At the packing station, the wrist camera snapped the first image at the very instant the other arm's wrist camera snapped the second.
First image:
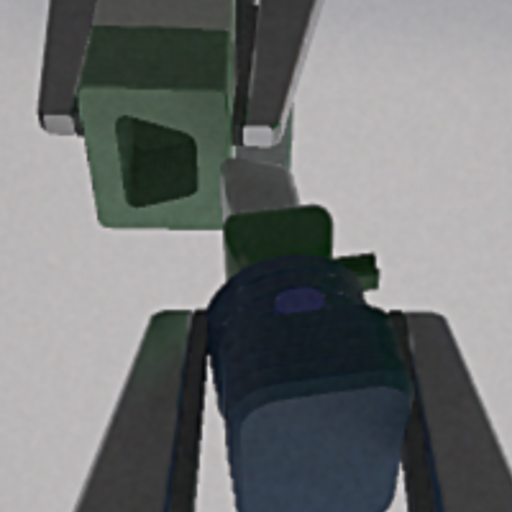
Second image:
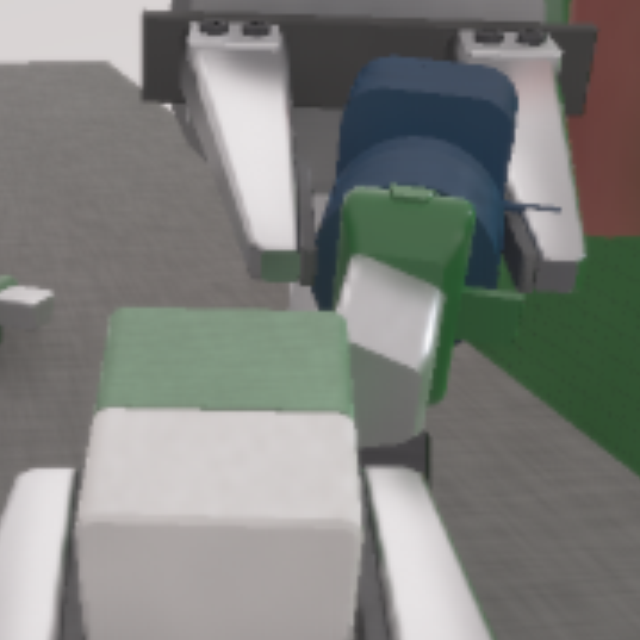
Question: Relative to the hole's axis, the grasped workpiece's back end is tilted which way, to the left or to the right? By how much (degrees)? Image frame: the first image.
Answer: right, 10 degrees

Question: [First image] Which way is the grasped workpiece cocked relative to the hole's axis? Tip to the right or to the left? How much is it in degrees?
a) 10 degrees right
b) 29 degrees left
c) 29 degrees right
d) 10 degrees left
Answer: d

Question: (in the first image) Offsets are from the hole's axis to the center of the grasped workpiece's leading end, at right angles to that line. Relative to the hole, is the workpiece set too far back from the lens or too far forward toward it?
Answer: Too far forward toward the lens, 3.3 mm.

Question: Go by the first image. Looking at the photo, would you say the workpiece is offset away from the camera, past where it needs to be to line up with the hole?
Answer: No

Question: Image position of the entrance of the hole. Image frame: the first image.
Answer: [158, 164]

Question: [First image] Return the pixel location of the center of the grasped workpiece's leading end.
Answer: [255, 191]

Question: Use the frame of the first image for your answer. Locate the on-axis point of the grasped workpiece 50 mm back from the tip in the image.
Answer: [314, 435]

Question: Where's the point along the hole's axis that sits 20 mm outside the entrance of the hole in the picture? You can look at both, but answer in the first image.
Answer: [148, 246]

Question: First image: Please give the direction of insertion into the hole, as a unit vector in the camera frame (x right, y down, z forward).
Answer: [-0.01, -0.78, 0.63]

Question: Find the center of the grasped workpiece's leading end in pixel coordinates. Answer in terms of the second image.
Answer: [374, 402]

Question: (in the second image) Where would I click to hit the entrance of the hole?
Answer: [226, 430]

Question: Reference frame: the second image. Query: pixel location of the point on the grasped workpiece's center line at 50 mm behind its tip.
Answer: [419, 198]

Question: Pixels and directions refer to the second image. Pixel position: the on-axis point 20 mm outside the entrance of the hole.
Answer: [230, 329]

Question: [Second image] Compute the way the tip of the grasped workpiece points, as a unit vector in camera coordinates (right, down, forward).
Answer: [-0.22, 0.66, -0.72]

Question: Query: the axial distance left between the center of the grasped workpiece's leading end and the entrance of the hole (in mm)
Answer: 8.1 mm

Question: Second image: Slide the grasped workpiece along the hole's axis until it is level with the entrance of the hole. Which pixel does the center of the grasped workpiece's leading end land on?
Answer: [378, 445]

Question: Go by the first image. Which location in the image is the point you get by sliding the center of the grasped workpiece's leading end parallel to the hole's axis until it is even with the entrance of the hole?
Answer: [256, 159]

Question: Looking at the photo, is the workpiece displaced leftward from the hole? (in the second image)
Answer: No

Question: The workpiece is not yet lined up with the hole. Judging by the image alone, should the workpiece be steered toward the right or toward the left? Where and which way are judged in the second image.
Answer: Toward the left
